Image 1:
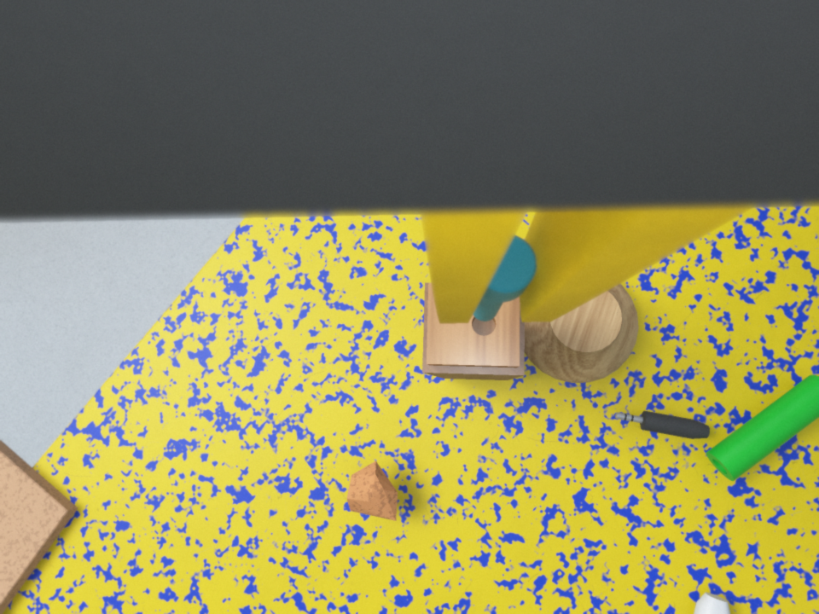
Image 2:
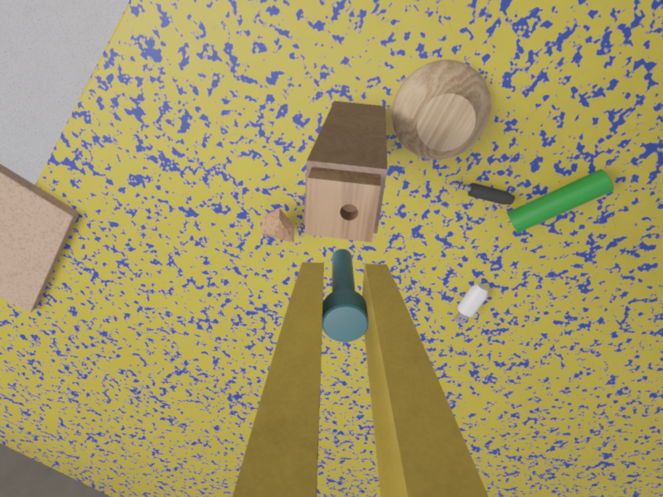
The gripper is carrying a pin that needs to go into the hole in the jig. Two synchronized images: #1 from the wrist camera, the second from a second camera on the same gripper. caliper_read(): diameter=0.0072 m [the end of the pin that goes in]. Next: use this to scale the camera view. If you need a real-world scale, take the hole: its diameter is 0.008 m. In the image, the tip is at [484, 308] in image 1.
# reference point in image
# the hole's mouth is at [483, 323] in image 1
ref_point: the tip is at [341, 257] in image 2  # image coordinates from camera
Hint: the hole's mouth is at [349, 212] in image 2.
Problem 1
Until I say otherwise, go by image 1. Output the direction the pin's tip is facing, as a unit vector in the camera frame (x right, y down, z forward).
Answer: [0.02, 0.25, 0.97]

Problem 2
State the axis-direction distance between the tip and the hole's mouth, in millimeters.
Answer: 35.8 mm

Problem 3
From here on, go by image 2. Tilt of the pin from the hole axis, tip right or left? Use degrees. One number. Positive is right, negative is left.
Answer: -5

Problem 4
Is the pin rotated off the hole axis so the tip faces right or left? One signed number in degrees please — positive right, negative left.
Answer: -5

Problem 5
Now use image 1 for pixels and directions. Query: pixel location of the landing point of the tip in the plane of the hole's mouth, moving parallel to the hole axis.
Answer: [483, 323]

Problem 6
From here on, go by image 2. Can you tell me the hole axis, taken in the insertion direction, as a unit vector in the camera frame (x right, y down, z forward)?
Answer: [0.11, -0.53, 0.84]

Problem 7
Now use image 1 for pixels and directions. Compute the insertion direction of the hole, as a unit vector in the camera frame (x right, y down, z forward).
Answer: [0.12, 0.14, 0.98]

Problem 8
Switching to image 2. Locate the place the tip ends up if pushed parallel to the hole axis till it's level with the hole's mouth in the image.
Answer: [348, 212]

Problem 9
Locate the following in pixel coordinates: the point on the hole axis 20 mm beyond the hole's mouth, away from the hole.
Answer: [345, 235]

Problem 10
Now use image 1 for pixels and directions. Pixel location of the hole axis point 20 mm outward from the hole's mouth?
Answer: [484, 316]

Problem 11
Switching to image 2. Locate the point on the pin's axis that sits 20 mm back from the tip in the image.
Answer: [343, 287]

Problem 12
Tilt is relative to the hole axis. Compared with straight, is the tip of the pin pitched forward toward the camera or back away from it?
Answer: The tip is pitched back away from the camera.

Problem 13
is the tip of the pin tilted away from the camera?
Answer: yes

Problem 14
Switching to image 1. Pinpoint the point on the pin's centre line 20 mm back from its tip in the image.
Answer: [493, 287]

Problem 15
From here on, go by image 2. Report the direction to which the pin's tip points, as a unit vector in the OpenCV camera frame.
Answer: [0.00, -0.45, 0.89]

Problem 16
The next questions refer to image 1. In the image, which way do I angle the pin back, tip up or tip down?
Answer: Tip up

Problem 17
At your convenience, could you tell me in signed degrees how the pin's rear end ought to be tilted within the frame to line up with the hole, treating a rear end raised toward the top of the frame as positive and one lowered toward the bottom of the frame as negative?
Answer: -6°

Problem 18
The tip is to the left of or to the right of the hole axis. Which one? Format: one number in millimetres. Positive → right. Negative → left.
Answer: -0.1
